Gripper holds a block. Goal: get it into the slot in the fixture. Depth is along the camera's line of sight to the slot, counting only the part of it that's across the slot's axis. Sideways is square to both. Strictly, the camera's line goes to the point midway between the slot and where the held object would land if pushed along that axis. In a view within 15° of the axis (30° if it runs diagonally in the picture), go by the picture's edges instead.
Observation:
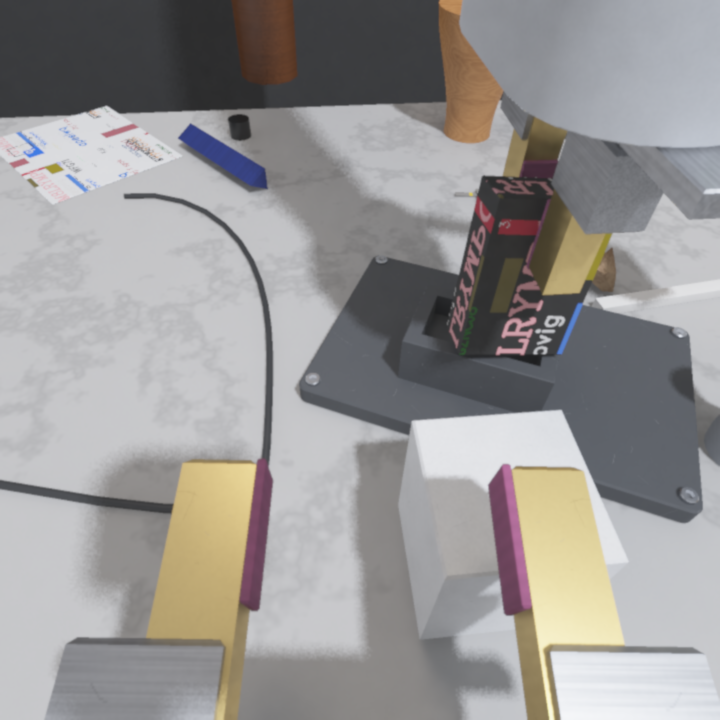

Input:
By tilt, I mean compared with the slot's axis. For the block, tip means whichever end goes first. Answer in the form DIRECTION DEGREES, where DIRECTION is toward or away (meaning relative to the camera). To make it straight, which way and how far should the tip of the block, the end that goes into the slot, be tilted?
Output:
away 10
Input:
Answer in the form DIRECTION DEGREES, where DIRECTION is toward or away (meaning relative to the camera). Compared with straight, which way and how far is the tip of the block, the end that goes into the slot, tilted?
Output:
toward 10
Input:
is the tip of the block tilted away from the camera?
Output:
no
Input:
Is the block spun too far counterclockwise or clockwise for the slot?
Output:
Counterclockwise
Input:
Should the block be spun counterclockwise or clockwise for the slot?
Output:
Clockwise
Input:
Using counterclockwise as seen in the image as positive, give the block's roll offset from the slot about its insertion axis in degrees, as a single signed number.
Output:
26
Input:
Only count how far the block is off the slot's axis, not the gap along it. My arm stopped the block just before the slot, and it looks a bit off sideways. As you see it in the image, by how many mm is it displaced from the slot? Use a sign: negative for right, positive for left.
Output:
-7 mm
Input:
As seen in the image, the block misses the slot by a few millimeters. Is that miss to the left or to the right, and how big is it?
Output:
To the right, 7 mm
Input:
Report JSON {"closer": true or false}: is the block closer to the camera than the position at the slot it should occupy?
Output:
{"closer": true}
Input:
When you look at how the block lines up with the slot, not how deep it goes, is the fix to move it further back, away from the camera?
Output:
Yes
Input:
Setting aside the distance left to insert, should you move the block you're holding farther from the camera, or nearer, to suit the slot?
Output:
Farther
